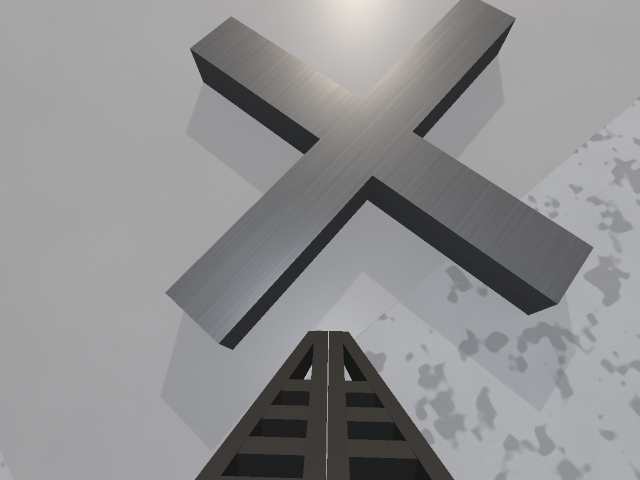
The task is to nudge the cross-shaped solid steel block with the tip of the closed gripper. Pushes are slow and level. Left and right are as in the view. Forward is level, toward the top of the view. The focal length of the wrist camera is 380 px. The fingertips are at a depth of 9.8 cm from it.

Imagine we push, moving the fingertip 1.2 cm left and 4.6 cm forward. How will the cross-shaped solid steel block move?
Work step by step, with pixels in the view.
The push goes from (328, 339) to (287, 182).
In the view, it goes mostly up.
The center of mass is at (364, 150).
The push's line passes left of the center of mass.
Pushing up, left of the center of mass, turns it clockwise.
Answer: It slides, and turns clockwise by about 20° (seen from above).

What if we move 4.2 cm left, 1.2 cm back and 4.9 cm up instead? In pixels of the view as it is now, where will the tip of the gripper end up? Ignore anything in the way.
(4, 388)

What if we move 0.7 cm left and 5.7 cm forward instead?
(304, 152)
